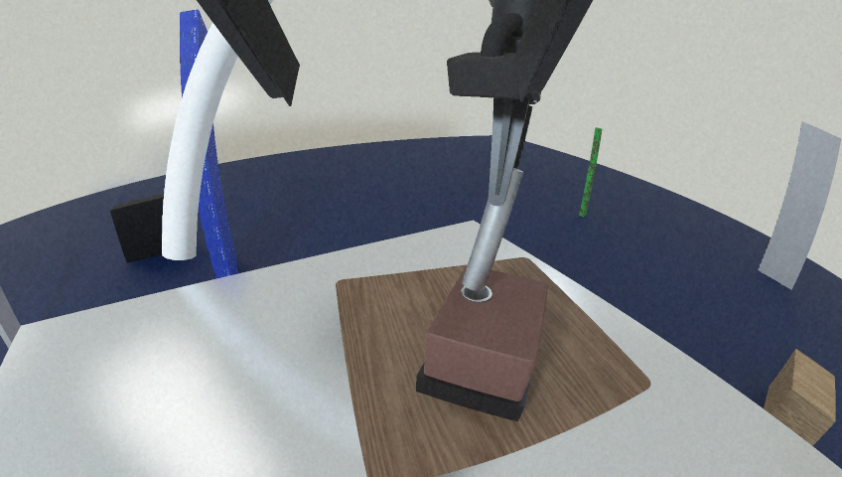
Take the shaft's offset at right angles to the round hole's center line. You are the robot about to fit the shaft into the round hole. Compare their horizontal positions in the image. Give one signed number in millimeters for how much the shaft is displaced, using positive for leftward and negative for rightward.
+3.9 mm

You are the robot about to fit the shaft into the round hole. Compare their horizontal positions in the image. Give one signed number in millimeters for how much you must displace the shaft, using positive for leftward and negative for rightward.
-3.9 mm

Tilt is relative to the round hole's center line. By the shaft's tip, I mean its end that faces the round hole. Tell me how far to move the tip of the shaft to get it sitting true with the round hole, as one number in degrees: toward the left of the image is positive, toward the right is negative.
-10°

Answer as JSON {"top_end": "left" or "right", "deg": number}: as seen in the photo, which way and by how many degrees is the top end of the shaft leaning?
{"top_end": "right", "deg": 10}

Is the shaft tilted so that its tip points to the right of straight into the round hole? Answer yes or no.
no

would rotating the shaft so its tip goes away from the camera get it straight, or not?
yes
